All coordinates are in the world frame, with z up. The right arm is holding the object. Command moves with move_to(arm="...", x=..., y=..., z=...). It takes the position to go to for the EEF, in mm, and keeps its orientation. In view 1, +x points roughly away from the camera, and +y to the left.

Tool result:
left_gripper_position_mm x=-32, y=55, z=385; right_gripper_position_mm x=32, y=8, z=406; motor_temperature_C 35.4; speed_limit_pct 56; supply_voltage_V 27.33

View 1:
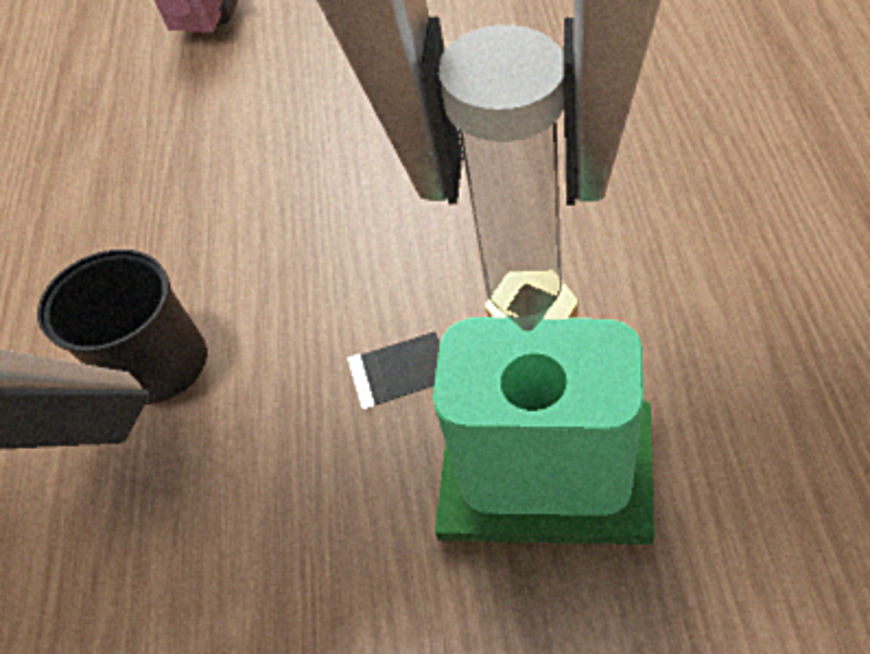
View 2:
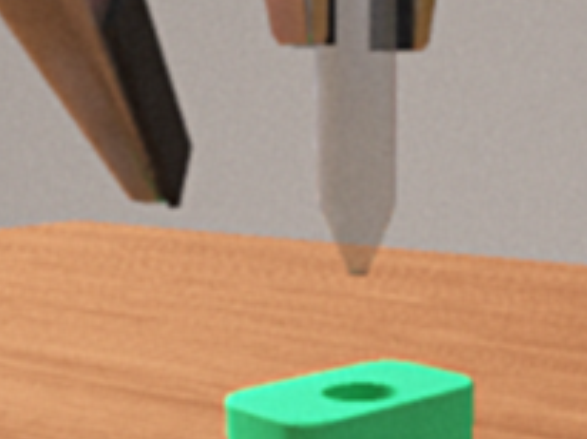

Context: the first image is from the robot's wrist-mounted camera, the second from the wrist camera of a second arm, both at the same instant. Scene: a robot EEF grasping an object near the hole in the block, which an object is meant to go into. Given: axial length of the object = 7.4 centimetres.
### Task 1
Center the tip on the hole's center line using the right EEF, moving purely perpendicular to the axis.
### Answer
move_to(arm="right", x=32, y=8, z=406)
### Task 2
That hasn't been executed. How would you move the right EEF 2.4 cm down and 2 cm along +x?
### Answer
move_to(arm="right", x=52, y=8, z=382)
